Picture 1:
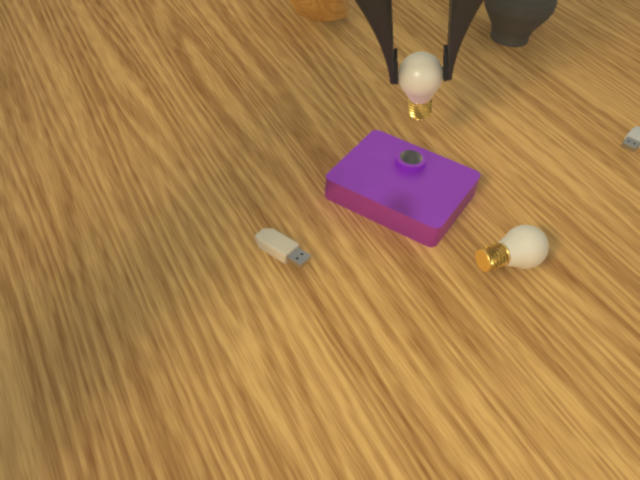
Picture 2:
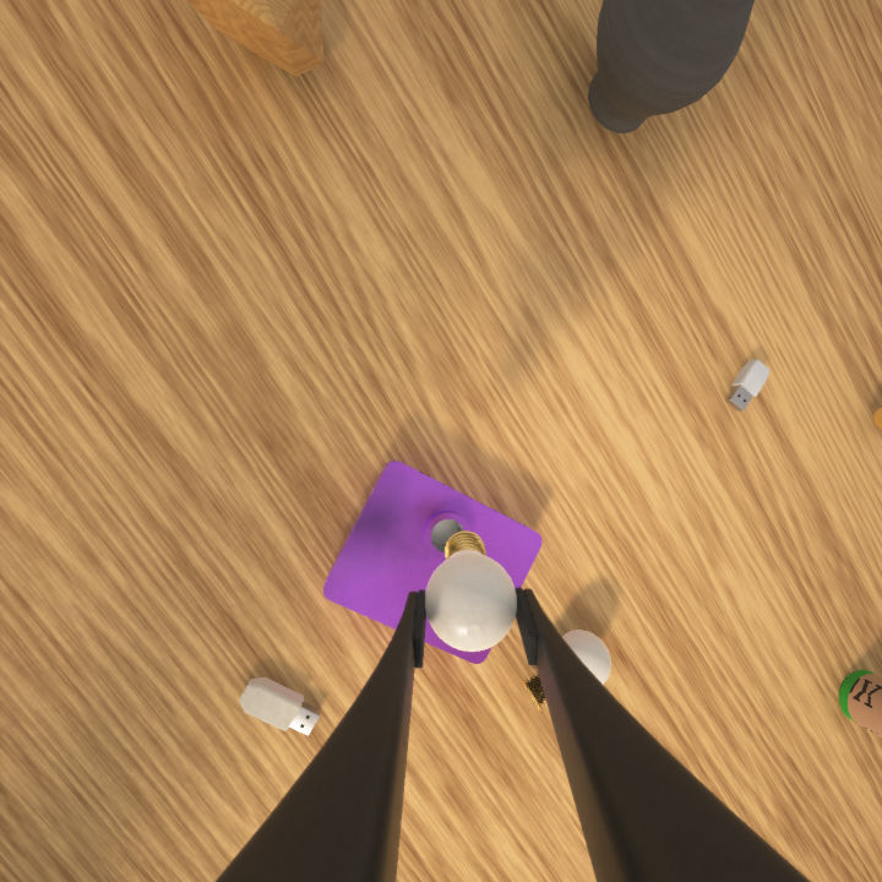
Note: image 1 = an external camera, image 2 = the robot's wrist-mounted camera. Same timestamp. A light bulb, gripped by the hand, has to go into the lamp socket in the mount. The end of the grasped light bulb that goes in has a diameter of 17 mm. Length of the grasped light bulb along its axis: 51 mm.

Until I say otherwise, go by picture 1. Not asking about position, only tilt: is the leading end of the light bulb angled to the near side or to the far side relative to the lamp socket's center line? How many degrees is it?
far side, 14°
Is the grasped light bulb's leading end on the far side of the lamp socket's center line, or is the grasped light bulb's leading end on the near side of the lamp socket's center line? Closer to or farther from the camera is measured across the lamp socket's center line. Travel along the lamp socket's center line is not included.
far side
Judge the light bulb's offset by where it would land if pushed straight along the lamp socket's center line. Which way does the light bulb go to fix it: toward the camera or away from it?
Toward the camera, 4 mm.
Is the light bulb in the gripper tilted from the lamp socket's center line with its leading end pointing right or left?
right
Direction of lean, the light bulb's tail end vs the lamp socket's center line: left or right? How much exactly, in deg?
left, 8°
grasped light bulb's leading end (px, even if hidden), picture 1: (420, 112)
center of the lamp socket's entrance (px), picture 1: (411, 157)
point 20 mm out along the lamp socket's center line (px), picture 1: (415, 135)
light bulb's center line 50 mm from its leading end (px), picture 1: (420, 59)
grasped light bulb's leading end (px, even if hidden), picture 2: (465, 548)
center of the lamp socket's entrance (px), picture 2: (448, 536)
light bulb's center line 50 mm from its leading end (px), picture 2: (473, 628)
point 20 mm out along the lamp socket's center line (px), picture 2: (455, 546)
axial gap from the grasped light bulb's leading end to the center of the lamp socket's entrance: 38 mm
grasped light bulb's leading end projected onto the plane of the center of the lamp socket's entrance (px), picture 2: (449, 528)
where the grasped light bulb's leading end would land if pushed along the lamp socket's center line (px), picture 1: (411, 153)
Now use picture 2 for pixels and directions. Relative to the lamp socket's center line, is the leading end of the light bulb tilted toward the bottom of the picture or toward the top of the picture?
up
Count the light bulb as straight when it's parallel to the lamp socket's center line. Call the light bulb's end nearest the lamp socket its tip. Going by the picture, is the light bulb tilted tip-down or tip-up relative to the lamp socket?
tip-up
